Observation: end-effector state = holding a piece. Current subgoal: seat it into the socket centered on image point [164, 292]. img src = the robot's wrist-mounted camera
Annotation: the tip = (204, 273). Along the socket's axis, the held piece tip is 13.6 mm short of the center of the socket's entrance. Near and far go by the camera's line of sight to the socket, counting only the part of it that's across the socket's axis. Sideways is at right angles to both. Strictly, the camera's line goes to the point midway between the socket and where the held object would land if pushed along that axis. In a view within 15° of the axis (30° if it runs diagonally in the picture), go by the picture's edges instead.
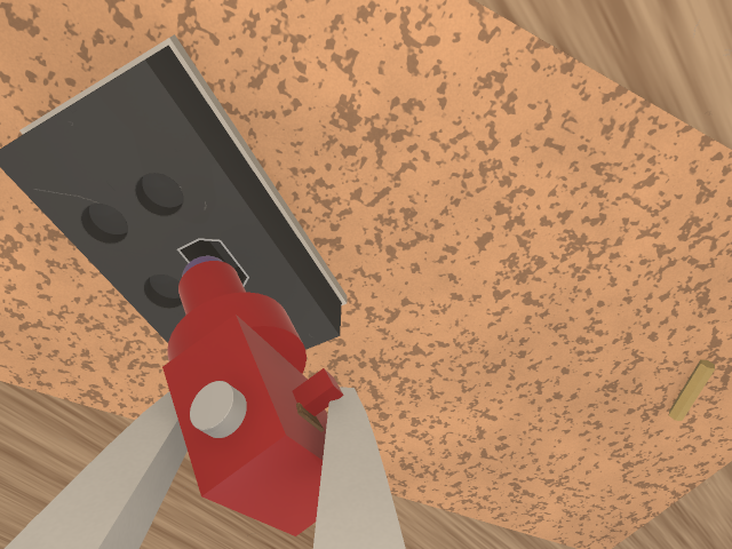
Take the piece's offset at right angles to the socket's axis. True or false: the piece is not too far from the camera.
True
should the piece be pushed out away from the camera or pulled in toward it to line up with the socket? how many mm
pushed out away from the camera, 23.9 mm
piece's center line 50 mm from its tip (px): (255, 401)
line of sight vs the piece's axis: 38°
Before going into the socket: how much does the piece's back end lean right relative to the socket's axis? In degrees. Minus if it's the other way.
+25
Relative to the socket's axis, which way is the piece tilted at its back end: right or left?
right
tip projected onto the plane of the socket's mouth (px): (215, 249)
